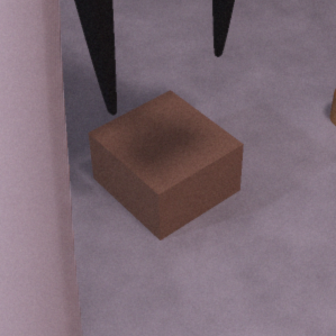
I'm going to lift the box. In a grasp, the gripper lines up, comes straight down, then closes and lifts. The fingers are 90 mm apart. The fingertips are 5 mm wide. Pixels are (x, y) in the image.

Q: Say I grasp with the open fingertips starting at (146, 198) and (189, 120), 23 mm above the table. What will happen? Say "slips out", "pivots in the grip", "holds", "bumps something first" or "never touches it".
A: bumps something first
